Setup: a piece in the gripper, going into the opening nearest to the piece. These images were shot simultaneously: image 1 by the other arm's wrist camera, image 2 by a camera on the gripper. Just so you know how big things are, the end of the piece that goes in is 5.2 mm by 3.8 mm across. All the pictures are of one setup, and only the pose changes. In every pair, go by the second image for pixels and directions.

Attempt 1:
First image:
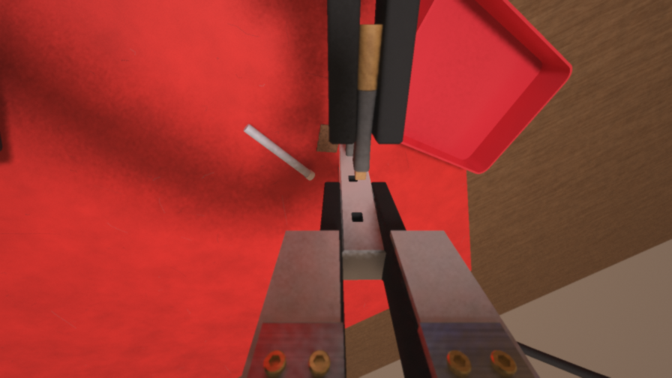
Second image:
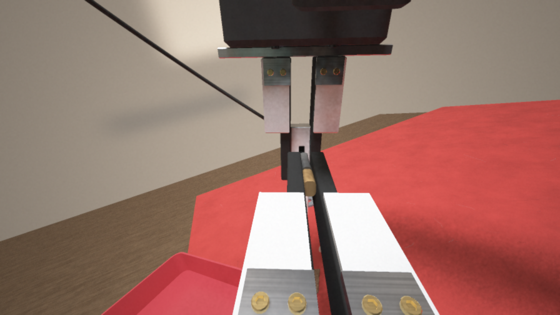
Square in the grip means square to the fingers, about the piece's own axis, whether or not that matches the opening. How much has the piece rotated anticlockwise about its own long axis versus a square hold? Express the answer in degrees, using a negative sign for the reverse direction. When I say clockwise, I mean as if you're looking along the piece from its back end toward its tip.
0
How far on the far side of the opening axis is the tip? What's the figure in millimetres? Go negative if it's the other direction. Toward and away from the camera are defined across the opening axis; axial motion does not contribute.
0.0
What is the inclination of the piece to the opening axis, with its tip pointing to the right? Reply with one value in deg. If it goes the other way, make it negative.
0
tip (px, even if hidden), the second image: (303, 157)
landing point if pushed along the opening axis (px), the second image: (301, 149)

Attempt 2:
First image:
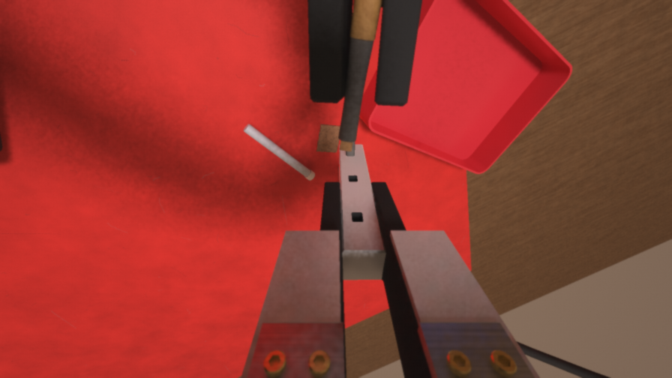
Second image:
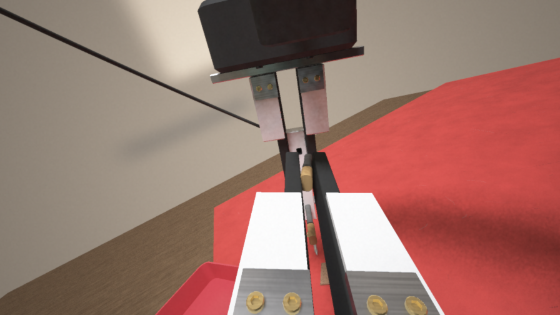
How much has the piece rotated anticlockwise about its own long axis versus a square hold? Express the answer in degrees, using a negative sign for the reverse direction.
3
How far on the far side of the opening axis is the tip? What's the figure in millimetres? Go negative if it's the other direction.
-3.0
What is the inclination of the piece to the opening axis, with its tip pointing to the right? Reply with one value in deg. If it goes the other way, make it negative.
6
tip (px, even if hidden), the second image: (308, 159)
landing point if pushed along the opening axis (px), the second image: (305, 146)
